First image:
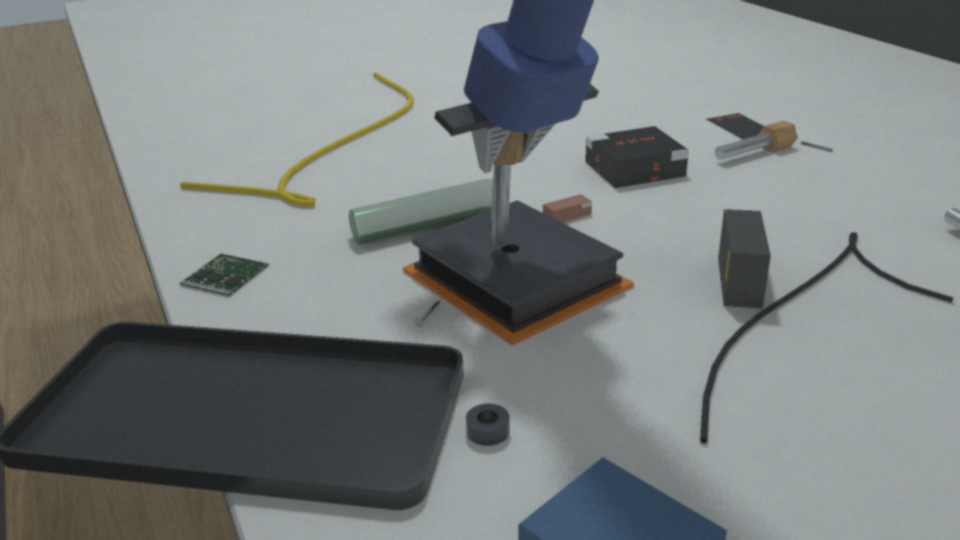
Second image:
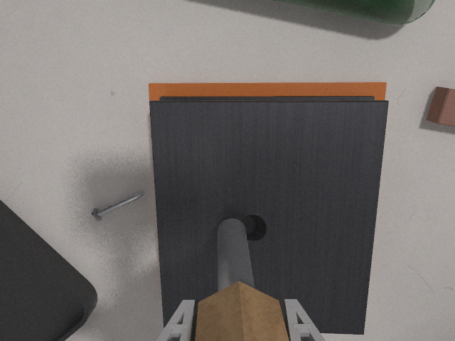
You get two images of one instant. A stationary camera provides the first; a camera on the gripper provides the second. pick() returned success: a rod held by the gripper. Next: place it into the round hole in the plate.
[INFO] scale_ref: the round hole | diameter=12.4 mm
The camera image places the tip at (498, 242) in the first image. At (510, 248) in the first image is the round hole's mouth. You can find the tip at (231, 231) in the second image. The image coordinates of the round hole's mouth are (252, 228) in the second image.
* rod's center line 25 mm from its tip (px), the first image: (500, 208)
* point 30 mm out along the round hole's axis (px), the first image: (509, 208)
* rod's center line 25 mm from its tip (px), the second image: (234, 260)
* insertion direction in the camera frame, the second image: [0.06, -0.28, 0.96]
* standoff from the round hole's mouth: 7 mm
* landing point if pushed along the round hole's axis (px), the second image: (232, 224)
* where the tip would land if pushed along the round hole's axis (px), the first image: (498, 251)
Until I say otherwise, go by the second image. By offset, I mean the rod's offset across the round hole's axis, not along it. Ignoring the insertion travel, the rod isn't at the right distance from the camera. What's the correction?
Move it farther from the camera.
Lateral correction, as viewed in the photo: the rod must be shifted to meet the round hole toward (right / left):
Right
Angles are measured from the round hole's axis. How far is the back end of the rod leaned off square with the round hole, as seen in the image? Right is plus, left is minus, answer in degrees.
5°
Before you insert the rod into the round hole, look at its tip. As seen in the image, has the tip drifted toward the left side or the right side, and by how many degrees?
The left side, 5 degrees
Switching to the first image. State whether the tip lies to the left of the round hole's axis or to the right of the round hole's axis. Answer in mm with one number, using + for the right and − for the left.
-8
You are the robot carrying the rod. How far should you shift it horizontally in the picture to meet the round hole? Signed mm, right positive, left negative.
+8 mm
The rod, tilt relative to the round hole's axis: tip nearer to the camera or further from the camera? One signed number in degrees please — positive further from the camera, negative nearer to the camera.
-3
